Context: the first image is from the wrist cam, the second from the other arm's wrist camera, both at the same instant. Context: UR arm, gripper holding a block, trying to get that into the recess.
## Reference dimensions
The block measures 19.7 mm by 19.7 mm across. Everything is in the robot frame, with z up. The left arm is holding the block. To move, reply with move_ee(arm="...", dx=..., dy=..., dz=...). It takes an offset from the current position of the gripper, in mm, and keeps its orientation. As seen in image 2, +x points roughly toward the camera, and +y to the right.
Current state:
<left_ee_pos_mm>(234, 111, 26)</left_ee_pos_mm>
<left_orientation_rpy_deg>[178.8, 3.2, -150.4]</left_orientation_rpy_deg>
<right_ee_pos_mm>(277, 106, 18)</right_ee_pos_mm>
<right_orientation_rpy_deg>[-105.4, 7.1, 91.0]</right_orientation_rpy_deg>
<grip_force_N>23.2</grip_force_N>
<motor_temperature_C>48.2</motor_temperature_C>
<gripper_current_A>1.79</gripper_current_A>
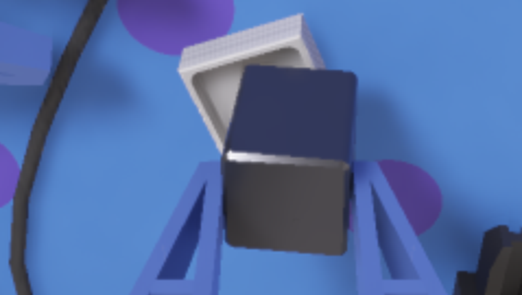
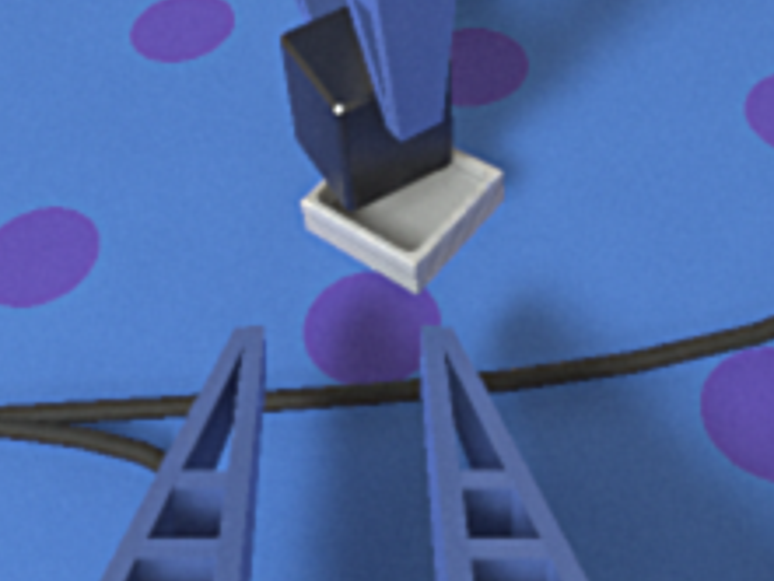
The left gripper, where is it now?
(234, 111, 26)
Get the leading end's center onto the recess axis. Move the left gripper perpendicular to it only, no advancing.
move_ee(arm="left", dx=5, dy=4, dz=0)
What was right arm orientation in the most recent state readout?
[-105.4, 7.1, 91.0]
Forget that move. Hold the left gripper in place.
move_ee(arm="left", dx=0, dy=0, dz=0)
